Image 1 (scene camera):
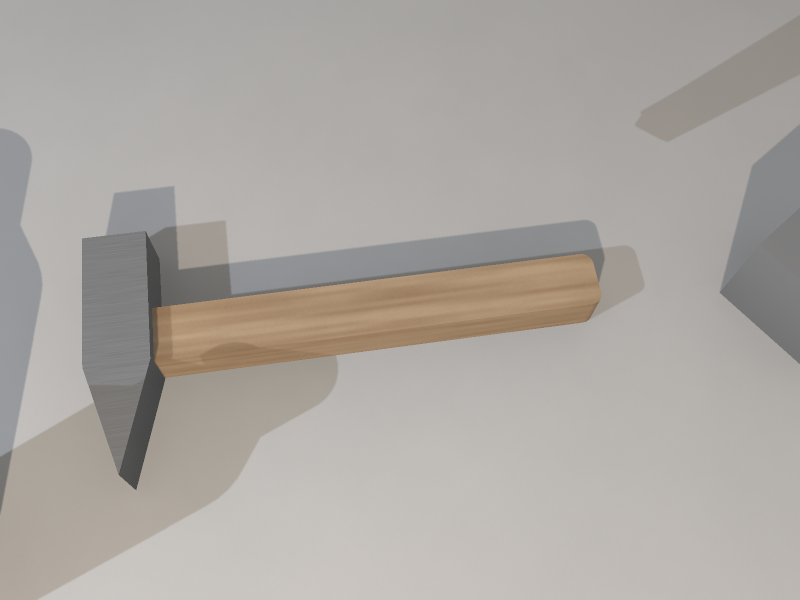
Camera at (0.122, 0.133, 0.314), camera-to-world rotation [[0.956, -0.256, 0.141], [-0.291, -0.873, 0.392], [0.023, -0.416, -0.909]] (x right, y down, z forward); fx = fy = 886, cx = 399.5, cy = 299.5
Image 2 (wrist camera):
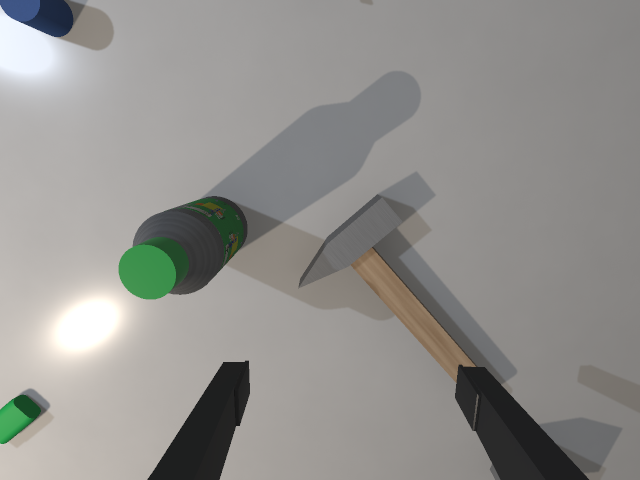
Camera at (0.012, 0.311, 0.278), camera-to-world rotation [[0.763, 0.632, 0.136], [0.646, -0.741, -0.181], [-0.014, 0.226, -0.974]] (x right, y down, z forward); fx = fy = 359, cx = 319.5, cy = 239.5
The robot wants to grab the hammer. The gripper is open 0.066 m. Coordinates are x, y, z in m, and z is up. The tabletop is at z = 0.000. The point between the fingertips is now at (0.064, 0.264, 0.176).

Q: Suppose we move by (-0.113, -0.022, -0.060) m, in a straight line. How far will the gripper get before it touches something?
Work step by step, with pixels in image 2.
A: Path of the gripper's tip: (352, 378) to (122, 185)
Height above the table: 0.176 m to 0.116 m
Nothing is in the way.
Answer: All the way

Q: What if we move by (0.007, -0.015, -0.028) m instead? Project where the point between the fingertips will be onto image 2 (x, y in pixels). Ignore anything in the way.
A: (336, 373)

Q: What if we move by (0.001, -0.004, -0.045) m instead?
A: (340, 325)
